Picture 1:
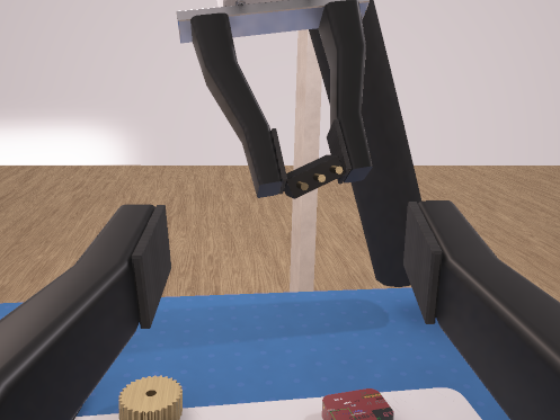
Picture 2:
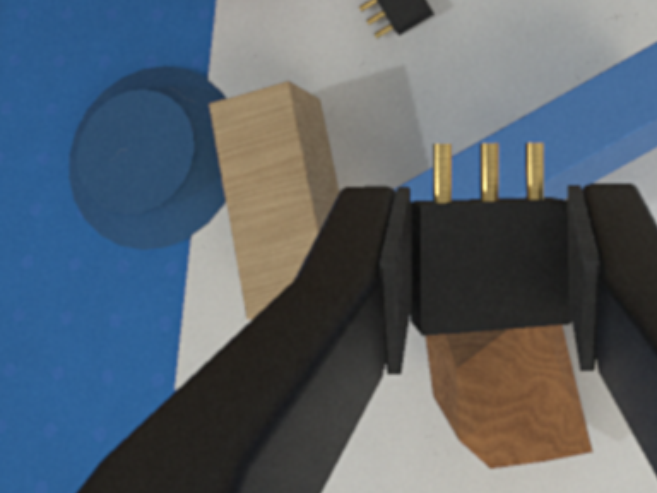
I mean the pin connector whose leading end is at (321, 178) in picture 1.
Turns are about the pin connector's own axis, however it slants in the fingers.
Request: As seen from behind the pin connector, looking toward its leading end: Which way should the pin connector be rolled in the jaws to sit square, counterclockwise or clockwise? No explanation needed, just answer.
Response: counterclockwise

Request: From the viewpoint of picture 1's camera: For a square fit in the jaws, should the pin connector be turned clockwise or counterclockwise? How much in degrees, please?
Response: clockwise, 16°

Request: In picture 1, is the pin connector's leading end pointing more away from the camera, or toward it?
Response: toward

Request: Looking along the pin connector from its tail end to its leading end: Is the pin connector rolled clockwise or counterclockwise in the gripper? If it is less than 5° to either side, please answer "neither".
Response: clockwise

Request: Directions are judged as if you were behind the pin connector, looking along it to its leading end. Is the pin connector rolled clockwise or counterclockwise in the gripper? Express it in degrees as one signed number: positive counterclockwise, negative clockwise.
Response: -16
